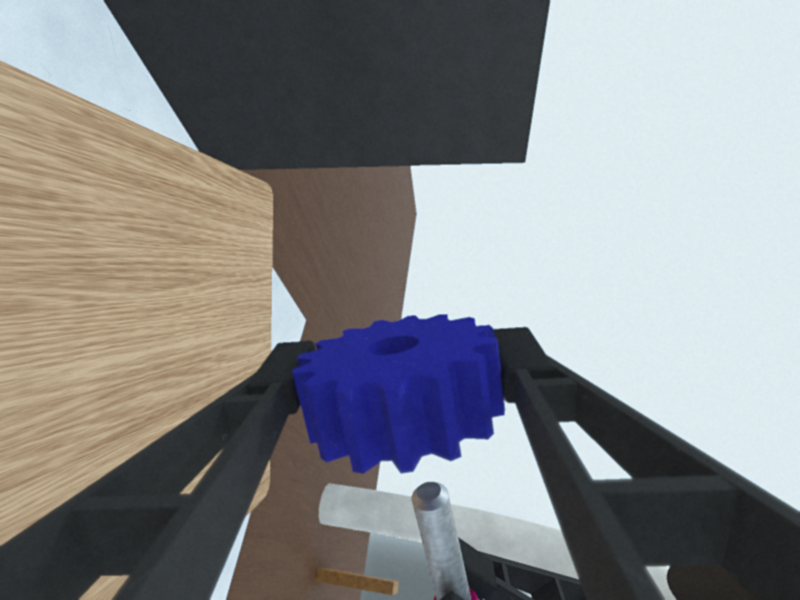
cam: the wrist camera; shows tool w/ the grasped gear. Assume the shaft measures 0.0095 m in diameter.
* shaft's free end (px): (428, 490)
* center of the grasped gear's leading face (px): (405, 411)
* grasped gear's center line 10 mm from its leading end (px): (397, 366)
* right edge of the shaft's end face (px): (440, 487)
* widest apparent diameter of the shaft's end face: 25 px
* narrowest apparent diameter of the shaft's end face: 19 px
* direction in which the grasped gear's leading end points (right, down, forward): [0.17, 0.96, 0.23]
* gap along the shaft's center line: 29.0 mm
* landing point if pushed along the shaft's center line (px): (430, 516)
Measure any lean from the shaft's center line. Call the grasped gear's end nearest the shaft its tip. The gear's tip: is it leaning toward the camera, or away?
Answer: toward
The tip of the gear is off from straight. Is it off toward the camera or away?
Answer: toward
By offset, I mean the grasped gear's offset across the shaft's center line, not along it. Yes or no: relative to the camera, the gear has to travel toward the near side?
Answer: No
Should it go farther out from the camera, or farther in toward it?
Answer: Farther out from the camera, 7.7 mm.
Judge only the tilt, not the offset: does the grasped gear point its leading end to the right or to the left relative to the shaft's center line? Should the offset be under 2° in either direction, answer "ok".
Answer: left
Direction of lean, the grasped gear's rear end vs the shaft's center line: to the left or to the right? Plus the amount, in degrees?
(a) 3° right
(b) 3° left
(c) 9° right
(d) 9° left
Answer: a
